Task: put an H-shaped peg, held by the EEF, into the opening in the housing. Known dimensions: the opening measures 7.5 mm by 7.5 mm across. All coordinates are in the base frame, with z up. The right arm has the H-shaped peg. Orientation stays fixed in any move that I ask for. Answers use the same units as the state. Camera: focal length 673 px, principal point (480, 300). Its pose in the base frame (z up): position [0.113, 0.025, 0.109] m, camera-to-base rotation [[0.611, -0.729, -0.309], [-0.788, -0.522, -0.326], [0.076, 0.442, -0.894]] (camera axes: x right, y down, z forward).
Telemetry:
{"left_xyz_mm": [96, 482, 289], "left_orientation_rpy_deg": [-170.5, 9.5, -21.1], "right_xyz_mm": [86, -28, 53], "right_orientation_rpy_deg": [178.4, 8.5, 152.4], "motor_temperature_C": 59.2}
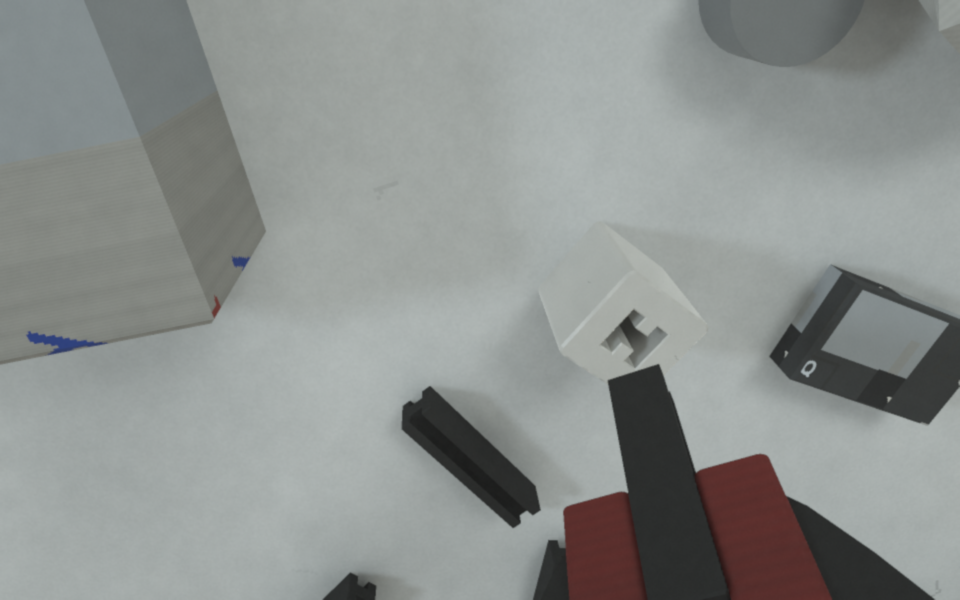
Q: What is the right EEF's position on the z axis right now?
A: 53
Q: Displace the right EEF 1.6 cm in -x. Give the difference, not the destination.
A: [-16, 0, 0]
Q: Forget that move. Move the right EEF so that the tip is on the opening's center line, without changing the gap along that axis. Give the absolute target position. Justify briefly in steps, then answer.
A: Now at [86, -28, 53]
Move by [2, -1, 0]
x: 86 + 2 = 88
y: -28 - 1 = -29
z: 53 + 0 = 53
Final answer: [88, -29, 53]
